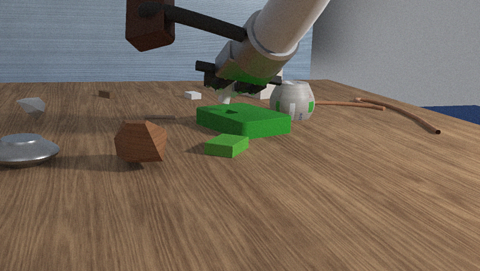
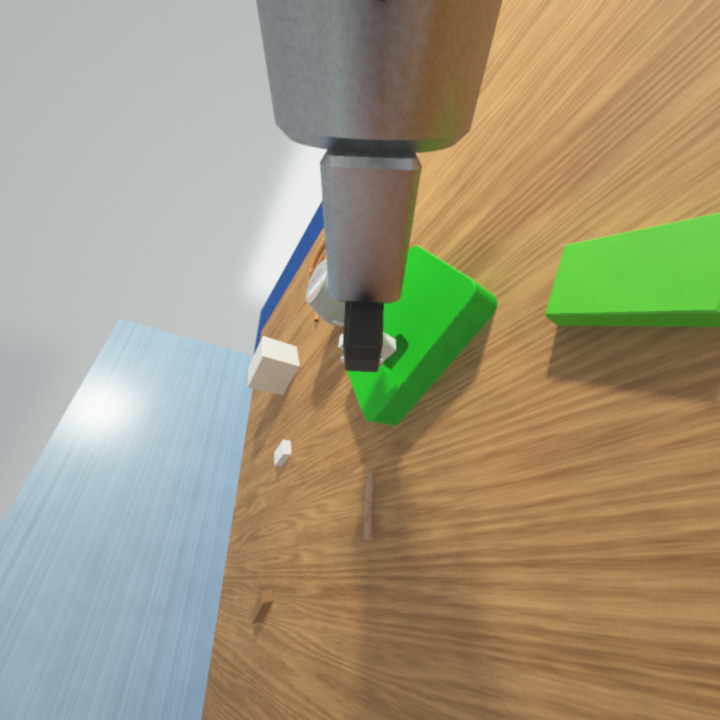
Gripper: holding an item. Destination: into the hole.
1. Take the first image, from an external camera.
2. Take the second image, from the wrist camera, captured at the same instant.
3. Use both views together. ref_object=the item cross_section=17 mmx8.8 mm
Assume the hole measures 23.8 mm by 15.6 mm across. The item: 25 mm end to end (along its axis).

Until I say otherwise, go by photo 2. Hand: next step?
Swing the item's back end 8° toward the bottom of the picture and 7° nearer to the camera, pivoting on its leading end. Turn it 18° anticlockwise, as seen from its back end. Shift the item 9.2 mm further from the camera. Then guide it straight in.

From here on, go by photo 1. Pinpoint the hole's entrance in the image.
[228, 111]

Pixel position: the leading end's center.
[223, 102]

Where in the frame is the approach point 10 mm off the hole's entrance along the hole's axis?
[228, 103]

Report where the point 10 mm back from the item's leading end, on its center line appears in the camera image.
[225, 93]

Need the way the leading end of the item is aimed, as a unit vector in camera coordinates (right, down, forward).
[-0.21, 0.96, 0.19]

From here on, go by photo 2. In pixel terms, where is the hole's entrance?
[393, 353]

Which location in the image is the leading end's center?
[385, 353]

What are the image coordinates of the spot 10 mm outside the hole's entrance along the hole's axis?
[380, 348]

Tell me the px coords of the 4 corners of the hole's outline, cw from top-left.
[399, 331], [410, 345], [386, 376], [378, 360]

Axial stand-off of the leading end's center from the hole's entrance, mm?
12.0 mm

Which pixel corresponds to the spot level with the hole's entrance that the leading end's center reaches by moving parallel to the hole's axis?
[401, 359]

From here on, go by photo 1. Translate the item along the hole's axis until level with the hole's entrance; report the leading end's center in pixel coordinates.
[223, 112]
